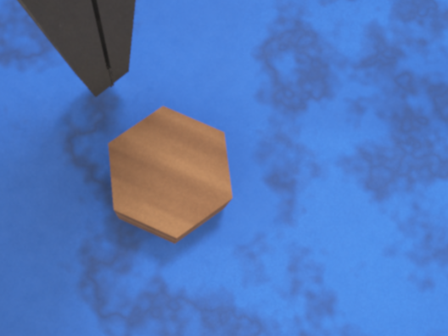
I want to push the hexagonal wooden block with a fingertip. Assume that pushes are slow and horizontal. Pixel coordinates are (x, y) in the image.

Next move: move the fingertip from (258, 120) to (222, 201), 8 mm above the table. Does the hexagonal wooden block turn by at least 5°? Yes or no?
Yes
